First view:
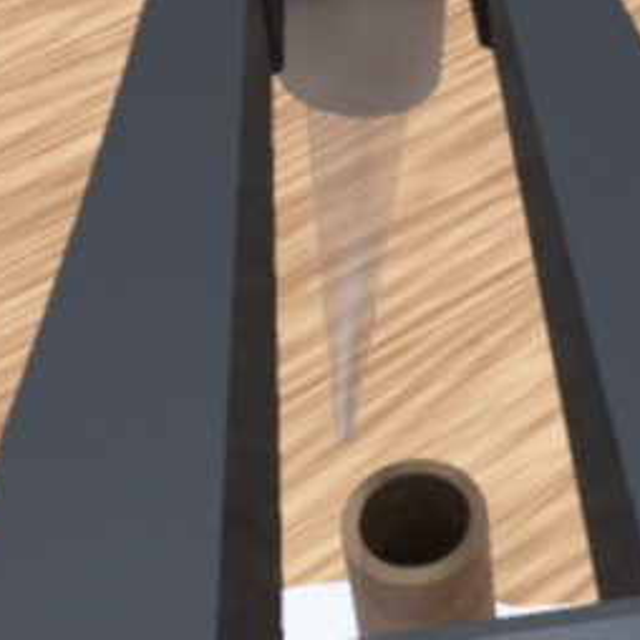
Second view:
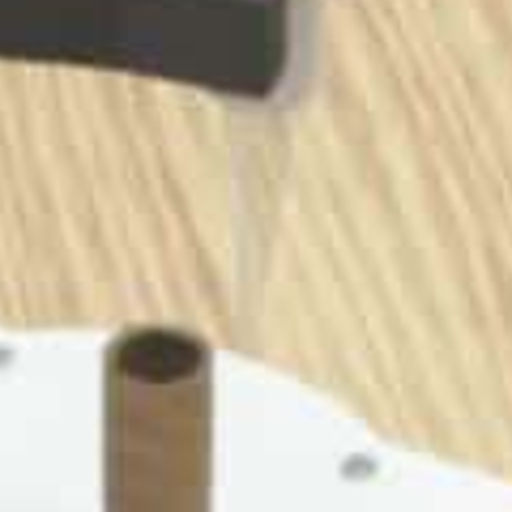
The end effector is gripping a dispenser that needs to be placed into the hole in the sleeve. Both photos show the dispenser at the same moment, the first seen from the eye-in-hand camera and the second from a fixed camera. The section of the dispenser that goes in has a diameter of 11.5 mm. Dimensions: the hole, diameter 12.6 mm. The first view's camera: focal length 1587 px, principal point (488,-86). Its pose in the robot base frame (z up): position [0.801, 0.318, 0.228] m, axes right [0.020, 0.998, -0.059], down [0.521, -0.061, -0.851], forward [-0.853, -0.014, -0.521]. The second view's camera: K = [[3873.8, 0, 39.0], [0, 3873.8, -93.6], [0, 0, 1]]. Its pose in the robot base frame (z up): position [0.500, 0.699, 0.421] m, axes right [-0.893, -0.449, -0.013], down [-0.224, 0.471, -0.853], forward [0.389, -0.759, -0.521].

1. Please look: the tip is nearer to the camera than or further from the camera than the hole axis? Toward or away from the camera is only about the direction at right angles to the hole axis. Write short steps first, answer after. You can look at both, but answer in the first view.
The first view: tip at (344,434), hole at (414,519)
The second view: tip at (249,332), hole at (158,356)
Let g be the gap along the axis, d the offset away from the first view's camera, and s the offset to the right in the first view
s ≈ -6.5 mm
In the first view it looks 10.3 mm out along the axis: 0.62 g + 0.79 d + 0.02 s = 10.3
In the second view it looks 3.6 mm out along the axis: 0.79 g - 0.17 d - 0.59 s = 3.6
Solving: g = 2.2 mm, d = 11.5 mm
Answer: Further
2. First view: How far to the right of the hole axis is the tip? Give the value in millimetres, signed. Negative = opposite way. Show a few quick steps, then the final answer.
Tip at (344,434), hole at (414,519)
Gap along the axis ≈ 2.2 mm
Pushed straight in, it lands at (346,447)
Its miss has a component of 57.4 px to the left
Scale that way ≈ 8.85 px/mm
Offset = 57.4 / 8.85 = 6.5 mm
Answer: -6.5
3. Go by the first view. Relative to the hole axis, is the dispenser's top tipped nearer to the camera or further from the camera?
Further
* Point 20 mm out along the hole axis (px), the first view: (398,394)
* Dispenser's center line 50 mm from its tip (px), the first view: (359,71)
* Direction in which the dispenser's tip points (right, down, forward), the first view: [-0.07, 0.89, 0.45]
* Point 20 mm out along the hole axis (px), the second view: (158,242)
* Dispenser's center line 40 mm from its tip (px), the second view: (257,127)
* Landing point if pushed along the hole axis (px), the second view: (248,344)
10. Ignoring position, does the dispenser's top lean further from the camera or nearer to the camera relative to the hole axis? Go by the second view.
Nearer
